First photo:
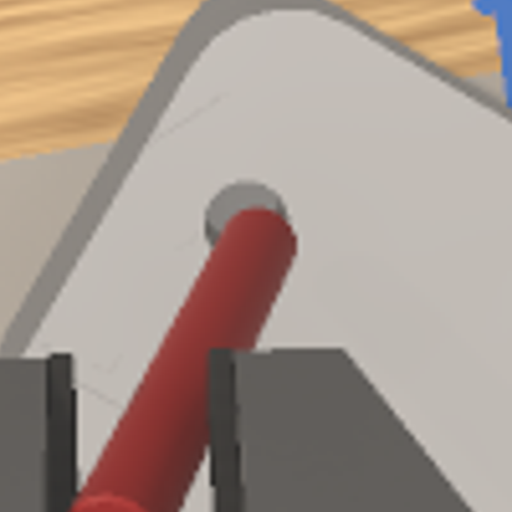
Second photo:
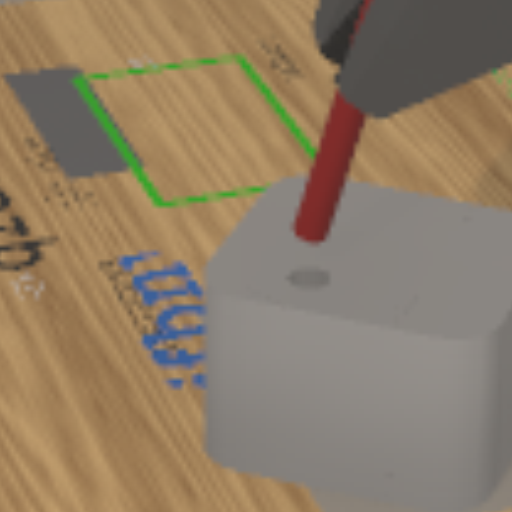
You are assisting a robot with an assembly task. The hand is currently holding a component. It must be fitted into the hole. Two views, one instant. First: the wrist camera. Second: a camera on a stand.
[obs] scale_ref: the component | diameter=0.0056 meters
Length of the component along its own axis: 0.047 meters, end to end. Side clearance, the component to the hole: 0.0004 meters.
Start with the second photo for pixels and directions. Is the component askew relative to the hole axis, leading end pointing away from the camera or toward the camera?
Away

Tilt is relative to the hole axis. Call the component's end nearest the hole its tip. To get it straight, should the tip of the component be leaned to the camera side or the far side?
Lean it 11° to the camera side.

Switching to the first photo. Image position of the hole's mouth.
(246, 223)

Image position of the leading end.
(259, 242)

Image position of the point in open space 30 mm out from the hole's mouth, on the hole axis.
(268, 305)

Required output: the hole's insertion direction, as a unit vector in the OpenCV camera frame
[0.01, -0.27, 0.96]

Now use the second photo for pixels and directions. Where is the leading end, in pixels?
(310, 232)

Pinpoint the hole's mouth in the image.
(309, 278)

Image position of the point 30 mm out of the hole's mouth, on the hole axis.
(313, 108)

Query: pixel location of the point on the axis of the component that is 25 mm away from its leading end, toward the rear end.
(349, 110)

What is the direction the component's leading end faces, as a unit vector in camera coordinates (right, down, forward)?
[-0.33, 0.73, 0.60]

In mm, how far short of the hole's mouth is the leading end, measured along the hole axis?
8.0 mm

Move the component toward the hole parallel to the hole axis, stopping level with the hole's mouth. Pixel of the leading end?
(309, 276)

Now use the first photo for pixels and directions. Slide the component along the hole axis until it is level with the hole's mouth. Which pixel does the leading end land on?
(254, 223)
